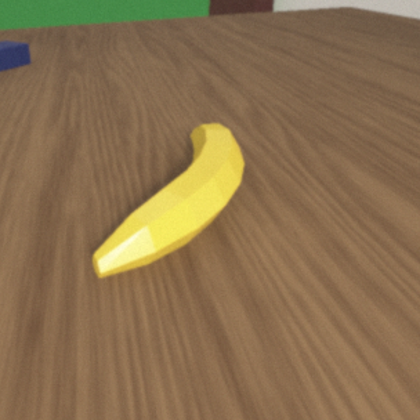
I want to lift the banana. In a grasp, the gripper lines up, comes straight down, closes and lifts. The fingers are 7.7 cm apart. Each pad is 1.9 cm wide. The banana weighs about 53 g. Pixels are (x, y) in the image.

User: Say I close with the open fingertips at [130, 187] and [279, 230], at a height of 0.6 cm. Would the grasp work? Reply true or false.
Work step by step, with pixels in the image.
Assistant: Way in: clear.
The fingers overlap it by 1.7 cm from their tips.
Width at the pads: 2.7 cm
Once gripped, the pads press on it head-on.
Weight: about 53 g
Center of mass: [199, 178], 2.0 cm horizontally from the middle of where it's gripped
The pads can hold that.
Answer: true
